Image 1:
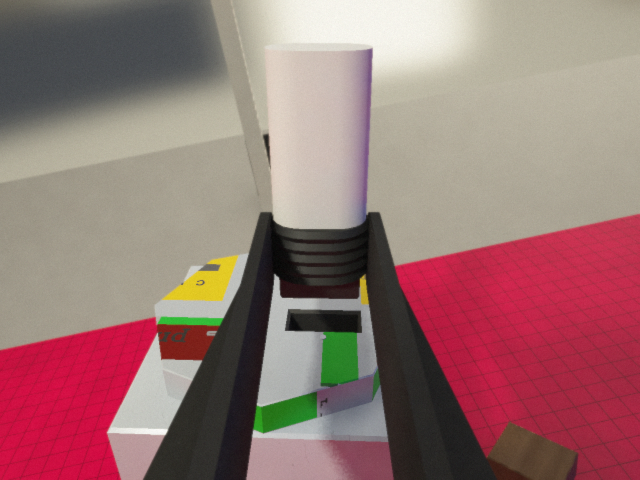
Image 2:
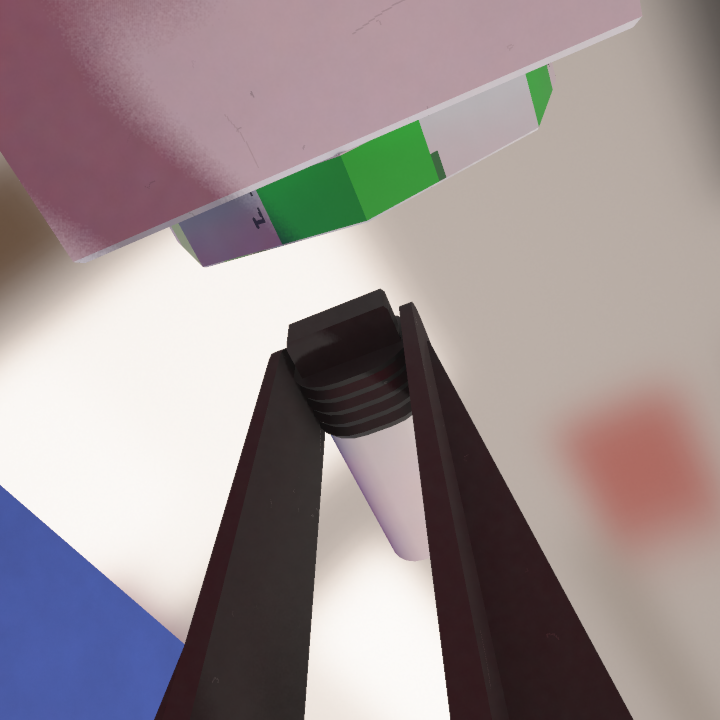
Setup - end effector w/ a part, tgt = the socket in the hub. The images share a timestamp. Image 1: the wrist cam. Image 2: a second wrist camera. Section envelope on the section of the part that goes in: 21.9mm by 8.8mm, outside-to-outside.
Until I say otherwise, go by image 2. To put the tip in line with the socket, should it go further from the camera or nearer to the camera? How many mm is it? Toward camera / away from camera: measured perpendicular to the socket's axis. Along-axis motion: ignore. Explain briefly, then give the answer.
Image 2: tip at [334, 315], socket at [289, 202]
Image 1: tip at [320, 290], socket at [323, 320]
Let g be the gap along the axis, d the offset away from image 2's camera, and s the offset to the right in image 2
s ≈ -1.6 mm
In image 2 it looks 23.8 mm out along the axis: 0.98 g - 0.19 d = 23.8
In image 1 it looks 8.5 mm out along the axis: 0.79 g + 0.61 d + 0.12 s = 8.5
Solving: g = 21.6 mm, d = -13.8 mm
Answer: further, 13.8 mm
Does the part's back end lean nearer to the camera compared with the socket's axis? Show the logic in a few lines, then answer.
Tip at [334, 315]
50 mm back along its center line: [417, 486]
If it were straight, that would be at [416, 492]
The difference has a component of 4.6 px further from the camera
At about 2.7 px/mm, that's 4.6 / 2.7 = 1.7 mm
Its back end leans asin(1.7 / 50) = 2° that way, so its tip points nearer to the camera
Answer: no
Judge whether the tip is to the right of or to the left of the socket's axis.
left
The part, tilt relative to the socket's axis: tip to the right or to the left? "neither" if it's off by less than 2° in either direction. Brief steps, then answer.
Tip at [334, 315]
50 mm back along its center line: [417, 486]
If it were straight, that would be at [416, 492]
The difference has a component of 2.4 px to the right
At about 4.17 px/mm, that's 2.4 / 4.17 = 0.6 mm
Its back end leans asin(0.6 / 50) = 1° that way, so its tip points to the left
Answer: neither
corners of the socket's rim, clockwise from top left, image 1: [290, 310], [358, 312], [358, 330], [288, 329]
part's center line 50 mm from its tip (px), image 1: [319, 113]
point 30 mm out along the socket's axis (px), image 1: [324, 241]
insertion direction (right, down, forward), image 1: [0.00, 0.88, 0.48]
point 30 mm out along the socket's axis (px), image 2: [345, 323]
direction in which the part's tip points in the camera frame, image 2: [-0.38, -0.79, -0.48]
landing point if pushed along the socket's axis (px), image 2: [288, 218]
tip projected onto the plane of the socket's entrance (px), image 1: [320, 348]
